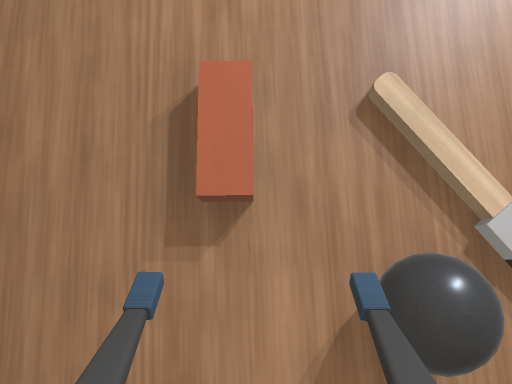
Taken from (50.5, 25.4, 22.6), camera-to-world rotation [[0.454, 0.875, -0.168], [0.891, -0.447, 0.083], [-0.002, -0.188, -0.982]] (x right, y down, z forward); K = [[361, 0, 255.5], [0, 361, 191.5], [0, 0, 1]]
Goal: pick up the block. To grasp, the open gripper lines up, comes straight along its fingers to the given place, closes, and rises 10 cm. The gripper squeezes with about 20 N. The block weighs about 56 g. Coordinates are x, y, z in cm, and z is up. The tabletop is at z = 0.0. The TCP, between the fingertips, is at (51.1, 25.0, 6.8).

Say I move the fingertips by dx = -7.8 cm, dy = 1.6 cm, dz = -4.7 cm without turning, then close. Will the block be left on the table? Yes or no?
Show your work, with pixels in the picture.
Open fingertips: (154, 141) and (287, 141)
Their height above the table: 2.1 cm
Way in: clear.
The fingers overlap it by 0.4 cm from their tips.
Width at the pads: 3.2 cm
Once gripped, the pads press on it head-on.
Weight: about 56 g
Center of mass: (226, 132)
The pads can hold that.
Answer: No

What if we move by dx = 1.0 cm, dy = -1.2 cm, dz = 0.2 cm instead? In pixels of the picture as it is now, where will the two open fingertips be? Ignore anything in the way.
(146, 312) and (338, 313)

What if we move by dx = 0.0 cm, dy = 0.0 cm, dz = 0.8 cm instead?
(158, 278) and (354, 279)

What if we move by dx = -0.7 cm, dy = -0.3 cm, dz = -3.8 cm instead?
(170, 264) and (319, 265)

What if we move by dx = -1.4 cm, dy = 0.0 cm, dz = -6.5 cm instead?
(181, 252) and (311, 252)

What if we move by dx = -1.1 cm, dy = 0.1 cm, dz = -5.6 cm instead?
(181, 255) and (316, 255)

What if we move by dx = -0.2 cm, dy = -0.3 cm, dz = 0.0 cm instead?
(155, 276) and (341, 277)

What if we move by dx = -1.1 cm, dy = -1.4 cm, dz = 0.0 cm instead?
(123, 269) and (308, 269)

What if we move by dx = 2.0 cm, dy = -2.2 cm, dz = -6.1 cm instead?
(169, 322) and (306, 323)
